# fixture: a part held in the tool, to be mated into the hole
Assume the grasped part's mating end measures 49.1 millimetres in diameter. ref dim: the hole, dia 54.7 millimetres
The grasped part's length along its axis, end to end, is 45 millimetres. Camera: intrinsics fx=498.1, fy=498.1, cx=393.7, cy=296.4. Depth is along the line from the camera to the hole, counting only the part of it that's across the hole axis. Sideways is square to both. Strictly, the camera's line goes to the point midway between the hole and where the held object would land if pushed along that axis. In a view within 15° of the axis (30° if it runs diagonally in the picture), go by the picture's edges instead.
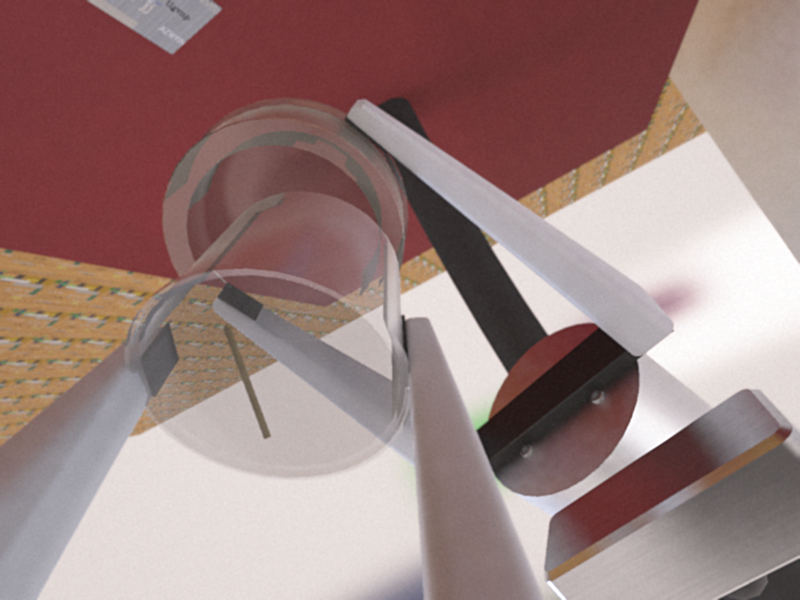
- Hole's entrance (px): [284, 243]
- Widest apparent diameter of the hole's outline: 198 px
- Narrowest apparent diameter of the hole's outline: 172 px
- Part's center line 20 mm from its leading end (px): [296, 318]
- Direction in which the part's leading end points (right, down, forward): [0.05, -0.56, 0.83]
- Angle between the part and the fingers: 8°
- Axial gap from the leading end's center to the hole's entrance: 7.8 mm
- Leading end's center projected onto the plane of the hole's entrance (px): [315, 262]
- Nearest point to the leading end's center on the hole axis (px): [278, 254]
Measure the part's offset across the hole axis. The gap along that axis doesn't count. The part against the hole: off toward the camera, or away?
away
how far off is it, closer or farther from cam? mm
farther, 2.3 mm
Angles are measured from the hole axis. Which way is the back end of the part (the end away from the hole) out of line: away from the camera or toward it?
Away from the camera
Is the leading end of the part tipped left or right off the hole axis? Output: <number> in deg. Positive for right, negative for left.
1
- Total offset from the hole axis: 10.4 mm
